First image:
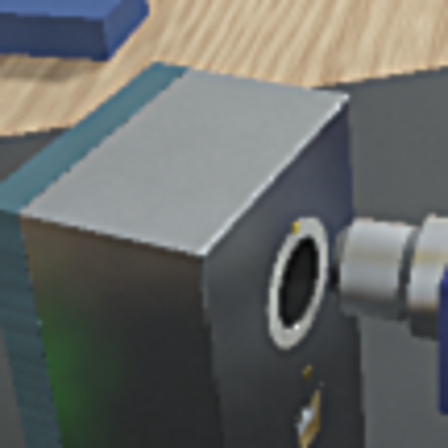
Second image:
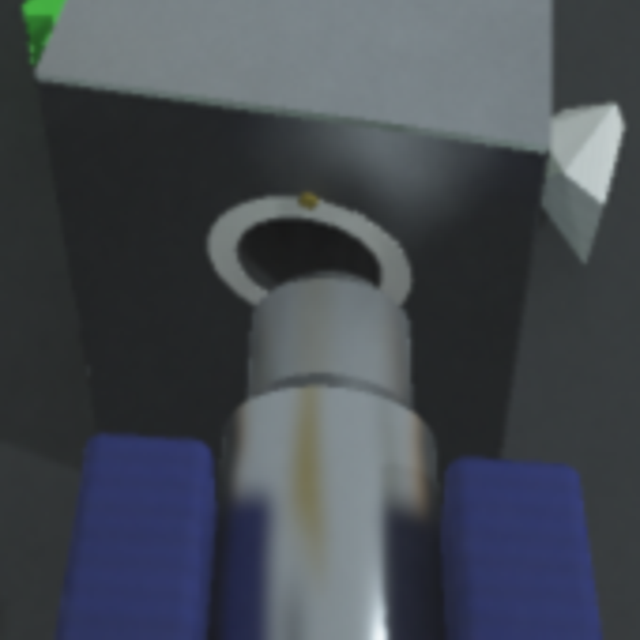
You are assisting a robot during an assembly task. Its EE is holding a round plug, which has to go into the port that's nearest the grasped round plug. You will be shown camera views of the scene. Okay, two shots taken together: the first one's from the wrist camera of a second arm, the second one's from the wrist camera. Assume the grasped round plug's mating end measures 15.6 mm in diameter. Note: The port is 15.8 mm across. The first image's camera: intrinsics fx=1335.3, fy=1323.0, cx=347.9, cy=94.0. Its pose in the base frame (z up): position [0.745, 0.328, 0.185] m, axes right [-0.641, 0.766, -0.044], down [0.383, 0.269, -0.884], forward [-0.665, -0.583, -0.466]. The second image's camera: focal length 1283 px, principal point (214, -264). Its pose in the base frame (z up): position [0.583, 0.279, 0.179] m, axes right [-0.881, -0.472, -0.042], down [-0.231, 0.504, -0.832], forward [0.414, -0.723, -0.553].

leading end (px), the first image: (339, 264)
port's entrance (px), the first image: (299, 282)
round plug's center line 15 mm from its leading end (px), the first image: (429, 277)
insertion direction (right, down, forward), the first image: [-0.91, -0.15, 0.38]
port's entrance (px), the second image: (308, 263)
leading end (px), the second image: (330, 303)
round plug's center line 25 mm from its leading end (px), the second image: (326, 575)
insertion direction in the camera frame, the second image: [0.21, -0.55, 0.81]
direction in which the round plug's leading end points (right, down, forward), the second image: [0.09, -0.56, 0.82]
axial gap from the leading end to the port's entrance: 6.0 mm
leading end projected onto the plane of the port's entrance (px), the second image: (338, 251)
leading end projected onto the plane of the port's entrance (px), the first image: (306, 256)
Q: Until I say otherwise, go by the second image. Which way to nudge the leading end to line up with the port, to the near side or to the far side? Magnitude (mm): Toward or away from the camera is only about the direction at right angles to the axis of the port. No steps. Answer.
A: far side, 3.3 mm
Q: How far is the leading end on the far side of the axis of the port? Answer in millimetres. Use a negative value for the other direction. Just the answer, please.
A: -3.3
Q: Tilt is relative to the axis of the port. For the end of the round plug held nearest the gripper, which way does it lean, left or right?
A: right
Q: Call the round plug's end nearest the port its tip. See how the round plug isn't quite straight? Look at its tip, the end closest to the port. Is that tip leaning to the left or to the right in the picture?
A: Left
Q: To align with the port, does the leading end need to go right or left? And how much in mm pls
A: left, 2.9 mm
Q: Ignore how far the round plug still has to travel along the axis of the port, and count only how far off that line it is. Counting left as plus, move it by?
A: 2.9 mm
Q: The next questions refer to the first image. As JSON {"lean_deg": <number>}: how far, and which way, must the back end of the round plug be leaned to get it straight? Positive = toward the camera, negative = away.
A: {"lean_deg": 6}
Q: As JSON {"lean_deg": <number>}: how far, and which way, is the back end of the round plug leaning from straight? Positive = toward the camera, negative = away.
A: {"lean_deg": -6}
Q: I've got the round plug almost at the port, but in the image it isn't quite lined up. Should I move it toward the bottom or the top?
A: bottom
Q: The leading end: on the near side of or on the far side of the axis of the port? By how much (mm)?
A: far side, 0.6 mm
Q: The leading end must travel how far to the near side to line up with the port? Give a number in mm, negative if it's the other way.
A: 0.6
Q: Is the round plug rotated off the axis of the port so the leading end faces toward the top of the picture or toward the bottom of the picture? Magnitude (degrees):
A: down, 4°
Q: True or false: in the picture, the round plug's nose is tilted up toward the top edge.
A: False
